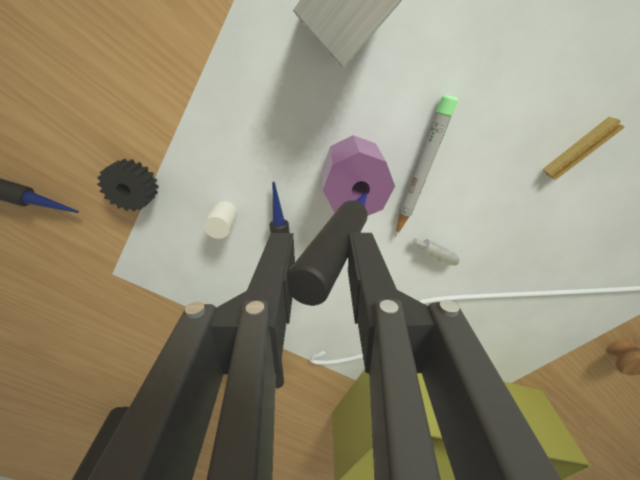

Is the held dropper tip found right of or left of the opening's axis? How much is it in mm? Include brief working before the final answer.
Tip at (365, 194), opening at (360, 189)
Gap along the axis ≈ 6.3 mm
Pushed straight in, it lands at (364, 190)
Its miss has a component of 3.4 px right
Scale that way ≈ 1.67 px/mm
Offset = 3.4 / 1.67 = 2.0 mm
Final answer: 2.0 mm right
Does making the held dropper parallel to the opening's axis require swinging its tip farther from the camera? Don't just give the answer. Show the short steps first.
Tip at (365, 194)
50 mm back along its center line: (344, 227)
If it were straight, that would be at (380, 241)
The difference has a component of 20.0 px closer to the camera
At about 1.85 px/mm, that's 20.0 / 1.85 = 10.8 mm
Its rear end leans asin(10.8 / 50) = 12° that way, so its tip points farther from the camera
Final answer: No
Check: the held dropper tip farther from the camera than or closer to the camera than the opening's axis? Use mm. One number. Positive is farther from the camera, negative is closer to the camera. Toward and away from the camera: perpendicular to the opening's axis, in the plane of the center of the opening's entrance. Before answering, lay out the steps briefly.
Tip at (365, 194), opening at (360, 189)
Gap along the axis ≈ 6.3 mm
Pushed straight in, it lands at (364, 190)
Its miss has a component of 1.5 px farther from the camera
Scale that way ≈ 1.49 px/mm
Offset = 1.5 / 1.49 = 1.0 mm
Final answer: 1.0
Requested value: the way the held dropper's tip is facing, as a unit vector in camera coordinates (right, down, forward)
[0.32, -0.42, 0.85]
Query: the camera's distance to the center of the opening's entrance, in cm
18.6 cm
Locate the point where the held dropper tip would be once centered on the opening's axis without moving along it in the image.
(362, 194)
